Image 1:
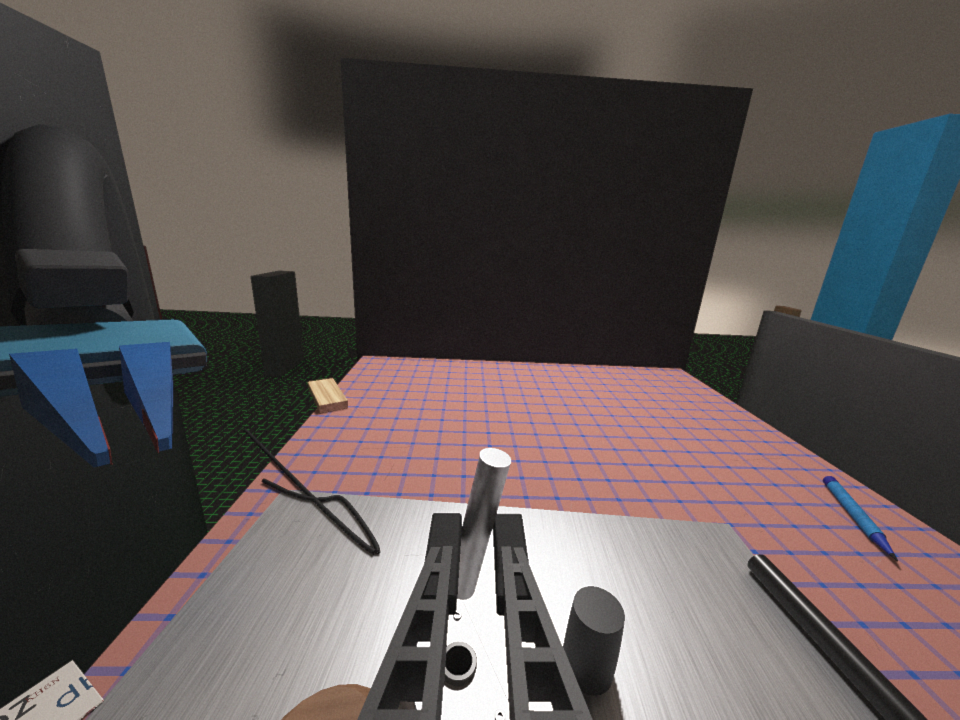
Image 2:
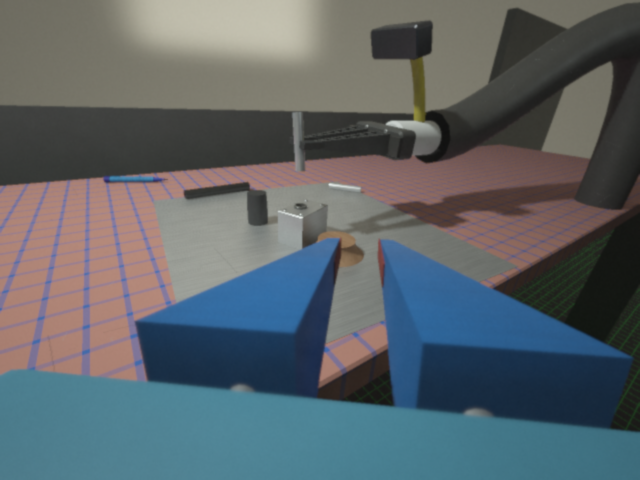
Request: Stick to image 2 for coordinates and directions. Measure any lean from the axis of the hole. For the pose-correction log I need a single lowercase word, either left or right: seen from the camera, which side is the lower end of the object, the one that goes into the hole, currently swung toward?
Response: right
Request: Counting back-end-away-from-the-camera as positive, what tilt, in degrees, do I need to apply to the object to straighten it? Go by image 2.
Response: -8 degrees
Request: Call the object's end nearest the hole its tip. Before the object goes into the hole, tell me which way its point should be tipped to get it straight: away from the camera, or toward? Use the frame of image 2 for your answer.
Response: Away
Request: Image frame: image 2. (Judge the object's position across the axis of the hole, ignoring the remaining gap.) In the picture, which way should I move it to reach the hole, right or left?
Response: right
